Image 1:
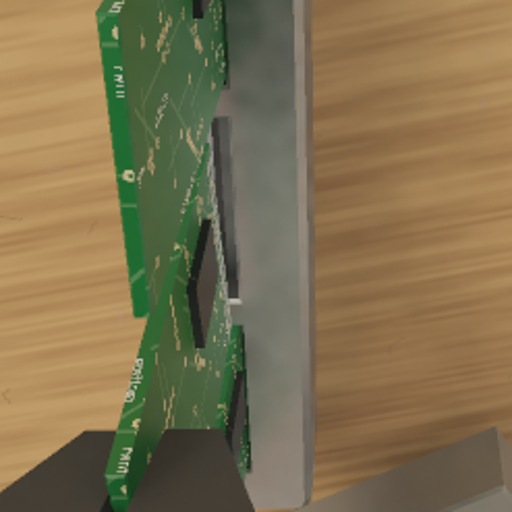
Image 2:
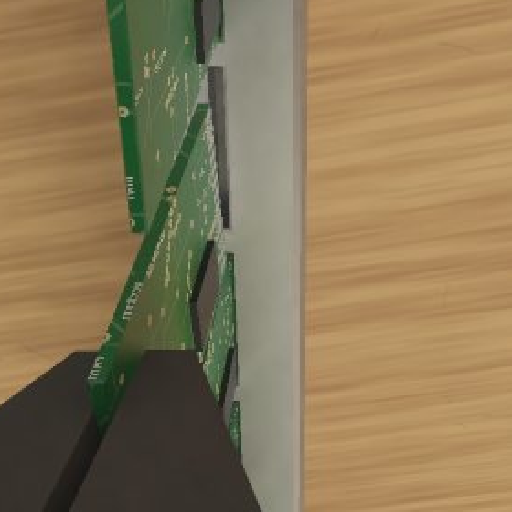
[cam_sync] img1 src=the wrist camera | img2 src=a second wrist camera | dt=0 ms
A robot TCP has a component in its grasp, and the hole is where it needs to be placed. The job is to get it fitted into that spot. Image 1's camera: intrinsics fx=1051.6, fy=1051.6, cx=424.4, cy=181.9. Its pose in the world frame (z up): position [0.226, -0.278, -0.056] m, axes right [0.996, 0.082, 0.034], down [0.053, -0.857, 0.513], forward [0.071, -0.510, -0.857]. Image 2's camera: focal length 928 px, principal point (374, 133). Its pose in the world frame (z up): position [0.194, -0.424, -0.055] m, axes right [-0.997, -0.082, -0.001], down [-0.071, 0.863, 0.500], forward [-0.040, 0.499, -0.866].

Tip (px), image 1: (214, 238)
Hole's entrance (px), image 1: (225, 215)
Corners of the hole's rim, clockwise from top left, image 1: (210, 119), (227, 120), (238, 300), (222, 300)
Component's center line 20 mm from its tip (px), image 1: (192, 344)
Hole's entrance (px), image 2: (218, 154)
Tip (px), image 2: (213, 187)
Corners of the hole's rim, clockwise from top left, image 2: (206, 68), (222, 69), (229, 231), (215, 230)
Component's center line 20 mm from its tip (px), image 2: (185, 277)
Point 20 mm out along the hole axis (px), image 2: (195, 235)
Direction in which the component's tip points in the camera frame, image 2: [0.02, -0.49, 0.87]
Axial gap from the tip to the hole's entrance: 7 mm
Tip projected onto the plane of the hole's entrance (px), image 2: (220, 160)
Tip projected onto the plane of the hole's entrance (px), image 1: (222, 207)
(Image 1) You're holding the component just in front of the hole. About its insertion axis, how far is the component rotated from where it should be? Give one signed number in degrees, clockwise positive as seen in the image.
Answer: -3°
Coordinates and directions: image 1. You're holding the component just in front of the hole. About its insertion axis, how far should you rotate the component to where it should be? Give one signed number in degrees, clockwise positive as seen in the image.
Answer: +3°
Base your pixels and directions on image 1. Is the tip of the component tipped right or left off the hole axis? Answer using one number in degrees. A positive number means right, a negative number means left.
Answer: -1
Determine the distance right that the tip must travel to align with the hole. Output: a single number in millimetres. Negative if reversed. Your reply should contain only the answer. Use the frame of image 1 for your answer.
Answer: 1
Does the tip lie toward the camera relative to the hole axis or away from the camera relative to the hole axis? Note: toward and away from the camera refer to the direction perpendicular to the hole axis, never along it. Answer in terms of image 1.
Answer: Toward
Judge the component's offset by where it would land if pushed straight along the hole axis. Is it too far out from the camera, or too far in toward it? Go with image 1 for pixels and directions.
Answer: Too far in toward the camera, 1 mm.
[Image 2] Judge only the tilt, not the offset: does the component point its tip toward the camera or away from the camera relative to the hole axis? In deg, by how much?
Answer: 0 deg
